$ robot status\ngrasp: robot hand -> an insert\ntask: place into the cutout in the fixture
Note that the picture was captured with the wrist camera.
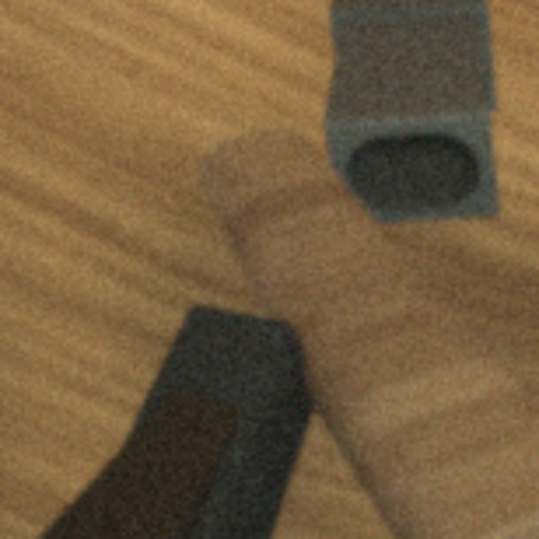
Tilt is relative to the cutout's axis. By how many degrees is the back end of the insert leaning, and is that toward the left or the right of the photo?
20°, toward the right.

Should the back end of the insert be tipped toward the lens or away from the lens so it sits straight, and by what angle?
Away from the lens, 12°

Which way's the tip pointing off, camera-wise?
Away from the camera.

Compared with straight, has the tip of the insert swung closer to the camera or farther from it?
farther

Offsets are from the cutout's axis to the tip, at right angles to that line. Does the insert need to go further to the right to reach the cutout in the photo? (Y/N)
Y
